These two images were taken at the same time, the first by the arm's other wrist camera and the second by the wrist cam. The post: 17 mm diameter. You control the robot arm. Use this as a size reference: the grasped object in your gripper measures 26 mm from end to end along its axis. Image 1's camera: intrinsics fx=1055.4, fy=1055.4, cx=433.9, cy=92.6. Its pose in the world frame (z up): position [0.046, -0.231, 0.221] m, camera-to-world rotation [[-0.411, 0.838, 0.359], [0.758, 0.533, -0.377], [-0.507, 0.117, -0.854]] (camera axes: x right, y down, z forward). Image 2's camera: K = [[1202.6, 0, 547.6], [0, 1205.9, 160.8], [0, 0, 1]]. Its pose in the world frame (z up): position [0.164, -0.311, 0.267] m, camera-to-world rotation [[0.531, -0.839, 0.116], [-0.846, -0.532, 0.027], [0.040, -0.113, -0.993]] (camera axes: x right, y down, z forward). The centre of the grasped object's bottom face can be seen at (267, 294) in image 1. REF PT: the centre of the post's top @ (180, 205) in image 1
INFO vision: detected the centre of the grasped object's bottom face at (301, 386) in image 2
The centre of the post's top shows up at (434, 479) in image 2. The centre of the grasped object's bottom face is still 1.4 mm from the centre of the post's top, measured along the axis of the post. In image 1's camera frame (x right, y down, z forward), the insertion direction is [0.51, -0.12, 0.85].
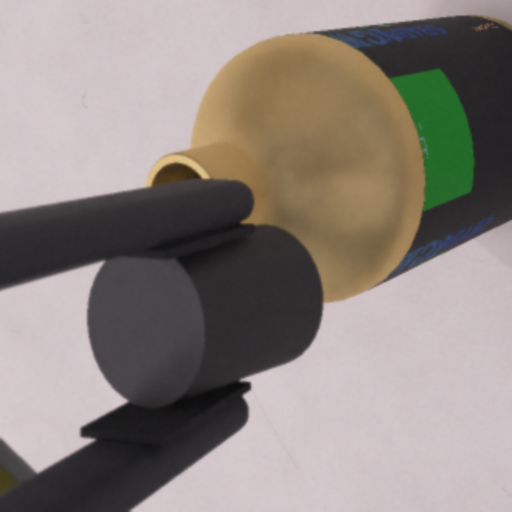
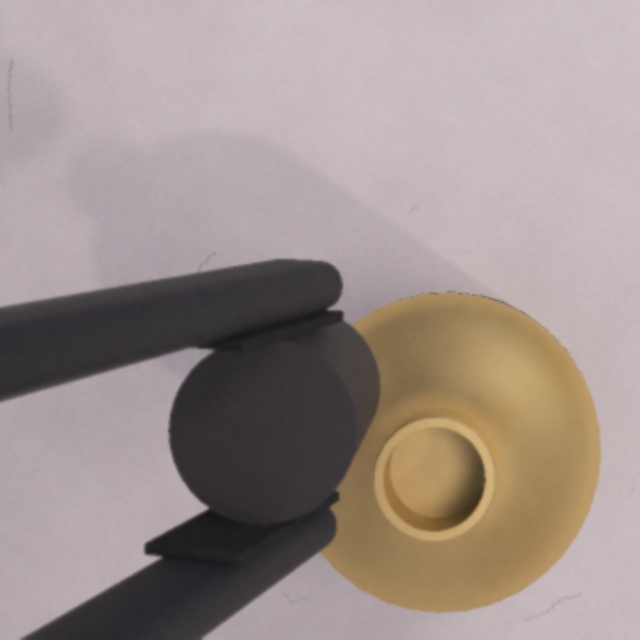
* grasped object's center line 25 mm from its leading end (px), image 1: (146, 324)
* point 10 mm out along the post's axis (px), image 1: (134, 218)
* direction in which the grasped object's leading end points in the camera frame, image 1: [0.50, 0.01, 0.86]
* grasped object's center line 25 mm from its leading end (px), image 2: (263, 429)
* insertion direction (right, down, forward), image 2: [-0.04, 0.11, 0.99]
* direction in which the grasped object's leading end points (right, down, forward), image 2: [-0.03, -0.01, 1.00]
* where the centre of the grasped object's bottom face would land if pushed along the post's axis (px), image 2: (303, 386)
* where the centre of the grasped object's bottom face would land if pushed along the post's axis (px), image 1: (273, 291)
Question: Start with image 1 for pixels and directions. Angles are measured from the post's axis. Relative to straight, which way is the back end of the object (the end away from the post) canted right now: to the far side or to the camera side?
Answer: Camera side
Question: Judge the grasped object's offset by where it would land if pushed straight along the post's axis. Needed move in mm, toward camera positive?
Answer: -12.9 mm
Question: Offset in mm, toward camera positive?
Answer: 12.9 mm
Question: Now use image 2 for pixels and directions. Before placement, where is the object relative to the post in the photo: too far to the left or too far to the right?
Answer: It's too far to the left.
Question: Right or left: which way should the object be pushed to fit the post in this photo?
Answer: It should be pushed to the right.
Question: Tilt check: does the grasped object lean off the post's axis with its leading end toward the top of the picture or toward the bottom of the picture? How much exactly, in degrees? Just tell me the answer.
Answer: up, 7 degrees
